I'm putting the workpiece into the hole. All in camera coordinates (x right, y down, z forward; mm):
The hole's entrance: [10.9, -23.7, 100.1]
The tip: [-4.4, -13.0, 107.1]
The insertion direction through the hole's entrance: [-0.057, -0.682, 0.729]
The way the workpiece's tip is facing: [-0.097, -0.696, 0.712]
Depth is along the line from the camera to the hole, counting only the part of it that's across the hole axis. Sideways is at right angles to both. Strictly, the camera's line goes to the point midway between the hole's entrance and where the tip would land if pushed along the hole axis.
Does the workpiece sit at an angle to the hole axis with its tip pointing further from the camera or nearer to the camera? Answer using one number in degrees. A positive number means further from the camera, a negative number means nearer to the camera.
-1.6

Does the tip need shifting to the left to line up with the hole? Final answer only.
no

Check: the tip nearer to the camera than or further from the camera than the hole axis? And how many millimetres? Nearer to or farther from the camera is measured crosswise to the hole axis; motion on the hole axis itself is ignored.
10 mm further

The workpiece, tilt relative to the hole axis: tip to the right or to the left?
left
